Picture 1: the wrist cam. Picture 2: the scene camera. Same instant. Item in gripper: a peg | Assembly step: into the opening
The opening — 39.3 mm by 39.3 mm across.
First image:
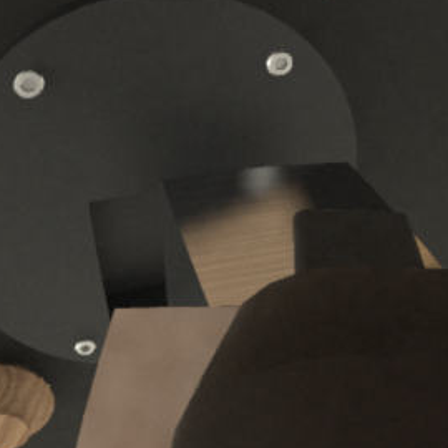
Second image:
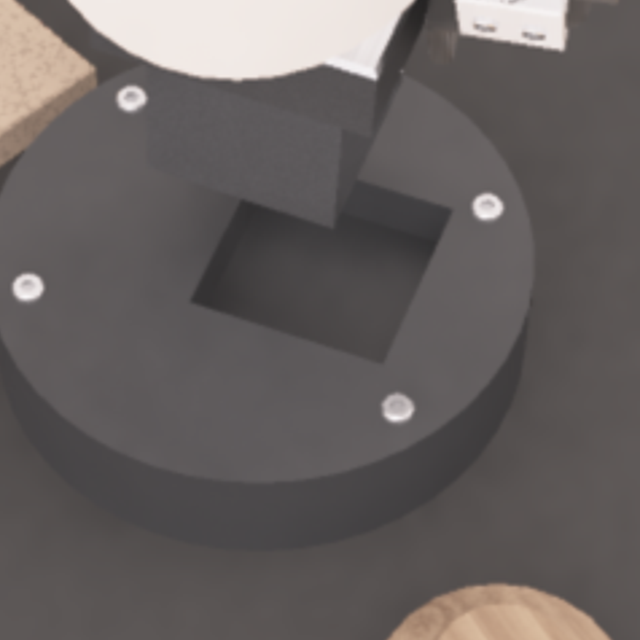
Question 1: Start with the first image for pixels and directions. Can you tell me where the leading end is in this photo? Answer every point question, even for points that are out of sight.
(250, 241)
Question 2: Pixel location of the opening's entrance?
(175, 255)
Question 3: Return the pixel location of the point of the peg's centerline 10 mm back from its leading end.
(266, 272)
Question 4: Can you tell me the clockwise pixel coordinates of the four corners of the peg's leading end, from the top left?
(164, 180), (341, 163), (309, 286), (170, 314)
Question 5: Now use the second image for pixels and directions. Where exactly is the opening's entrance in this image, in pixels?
(322, 255)
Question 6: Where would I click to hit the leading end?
(275, 127)
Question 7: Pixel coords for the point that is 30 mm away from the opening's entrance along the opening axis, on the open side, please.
(324, 157)
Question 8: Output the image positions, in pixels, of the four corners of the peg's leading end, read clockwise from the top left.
(222, 31), (396, 87), (330, 226), (151, 167)
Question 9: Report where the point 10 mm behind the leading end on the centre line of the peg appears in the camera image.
(276, 93)
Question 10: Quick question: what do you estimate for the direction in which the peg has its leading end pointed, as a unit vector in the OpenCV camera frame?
[-0.01, 0.56, 0.83]
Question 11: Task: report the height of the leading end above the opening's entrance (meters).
0.0178 m
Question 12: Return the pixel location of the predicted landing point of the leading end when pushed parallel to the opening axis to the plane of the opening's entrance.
(275, 185)
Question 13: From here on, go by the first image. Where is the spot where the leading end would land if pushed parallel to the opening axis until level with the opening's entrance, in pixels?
(225, 199)
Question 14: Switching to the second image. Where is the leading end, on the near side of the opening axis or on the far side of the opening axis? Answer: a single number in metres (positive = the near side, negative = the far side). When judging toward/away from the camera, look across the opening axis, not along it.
-0.0170
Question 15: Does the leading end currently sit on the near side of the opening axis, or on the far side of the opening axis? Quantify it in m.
far side, 0.0170 m
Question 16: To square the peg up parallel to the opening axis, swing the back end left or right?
left
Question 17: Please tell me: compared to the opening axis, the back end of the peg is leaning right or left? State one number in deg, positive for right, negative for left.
2
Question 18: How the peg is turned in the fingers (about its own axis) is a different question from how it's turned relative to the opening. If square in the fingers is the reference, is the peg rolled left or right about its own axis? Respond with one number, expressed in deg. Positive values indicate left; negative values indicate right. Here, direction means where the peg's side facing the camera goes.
7
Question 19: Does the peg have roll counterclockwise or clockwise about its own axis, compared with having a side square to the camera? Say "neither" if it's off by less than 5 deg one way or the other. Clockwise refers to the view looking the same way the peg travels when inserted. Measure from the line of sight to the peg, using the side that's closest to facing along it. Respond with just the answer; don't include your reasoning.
clockwise
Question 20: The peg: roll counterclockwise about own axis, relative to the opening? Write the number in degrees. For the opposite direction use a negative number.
1
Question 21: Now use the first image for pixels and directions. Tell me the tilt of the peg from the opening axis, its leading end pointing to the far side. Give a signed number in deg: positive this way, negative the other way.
-2
